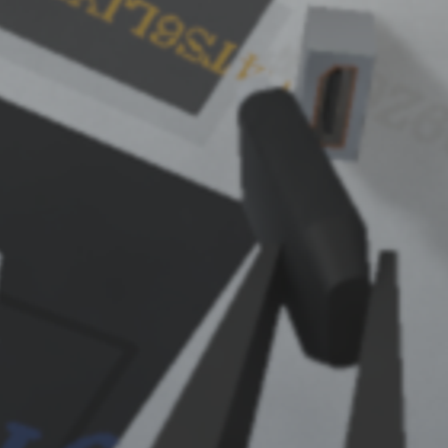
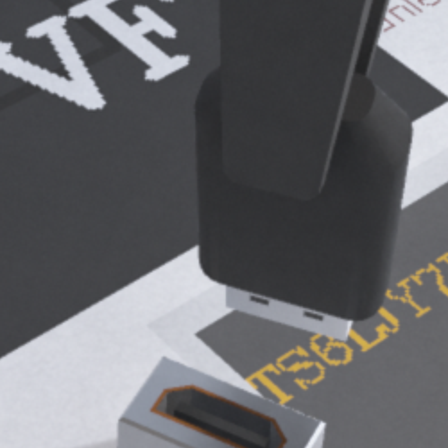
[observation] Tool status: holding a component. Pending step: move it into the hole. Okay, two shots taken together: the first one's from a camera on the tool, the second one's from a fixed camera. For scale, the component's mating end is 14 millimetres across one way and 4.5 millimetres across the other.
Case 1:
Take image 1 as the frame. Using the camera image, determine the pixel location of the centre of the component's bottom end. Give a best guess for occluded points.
(252, 117)
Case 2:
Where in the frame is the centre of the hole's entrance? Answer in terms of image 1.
(332, 106)
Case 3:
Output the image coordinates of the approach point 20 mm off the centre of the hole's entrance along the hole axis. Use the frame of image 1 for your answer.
(335, 186)
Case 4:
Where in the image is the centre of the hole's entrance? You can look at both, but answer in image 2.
(222, 419)
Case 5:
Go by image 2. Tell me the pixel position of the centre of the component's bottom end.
(291, 307)
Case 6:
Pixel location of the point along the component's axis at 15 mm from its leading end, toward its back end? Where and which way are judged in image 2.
(295, 244)
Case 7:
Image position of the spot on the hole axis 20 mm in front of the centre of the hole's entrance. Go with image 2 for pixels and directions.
(234, 296)
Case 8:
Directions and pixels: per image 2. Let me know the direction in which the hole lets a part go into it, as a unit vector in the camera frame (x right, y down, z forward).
[-0.05, 0.69, 0.72]
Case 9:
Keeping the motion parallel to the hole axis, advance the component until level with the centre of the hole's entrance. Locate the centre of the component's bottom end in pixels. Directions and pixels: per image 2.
(285, 353)
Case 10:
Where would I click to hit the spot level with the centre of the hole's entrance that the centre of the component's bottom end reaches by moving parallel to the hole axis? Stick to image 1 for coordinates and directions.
(255, 88)
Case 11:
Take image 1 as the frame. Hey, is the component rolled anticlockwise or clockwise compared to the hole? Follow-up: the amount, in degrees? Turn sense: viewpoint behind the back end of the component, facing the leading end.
9° anticlockwise
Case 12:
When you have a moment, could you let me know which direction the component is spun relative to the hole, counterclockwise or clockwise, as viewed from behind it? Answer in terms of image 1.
Counterclockwise
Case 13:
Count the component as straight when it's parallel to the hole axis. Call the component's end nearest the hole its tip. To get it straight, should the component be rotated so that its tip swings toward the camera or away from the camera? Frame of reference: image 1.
Toward the camera
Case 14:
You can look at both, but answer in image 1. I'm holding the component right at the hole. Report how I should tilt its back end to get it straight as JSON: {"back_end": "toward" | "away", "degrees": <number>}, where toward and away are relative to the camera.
{"back_end": "away", "degrees": 2}
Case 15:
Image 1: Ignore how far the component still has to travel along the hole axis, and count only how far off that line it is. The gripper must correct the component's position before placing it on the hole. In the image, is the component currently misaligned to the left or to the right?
To the left
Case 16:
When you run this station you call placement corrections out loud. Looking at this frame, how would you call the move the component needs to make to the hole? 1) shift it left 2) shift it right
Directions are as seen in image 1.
2
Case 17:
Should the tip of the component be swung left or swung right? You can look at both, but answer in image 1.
It should be swung right.
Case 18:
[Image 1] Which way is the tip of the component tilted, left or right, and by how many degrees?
Left, 17 degrees
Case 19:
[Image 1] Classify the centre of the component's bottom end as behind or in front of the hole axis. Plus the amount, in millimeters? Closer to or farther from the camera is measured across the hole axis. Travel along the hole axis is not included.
3.3 mm in front
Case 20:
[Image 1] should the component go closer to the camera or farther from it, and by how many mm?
farther from the camera, 3.3 mm
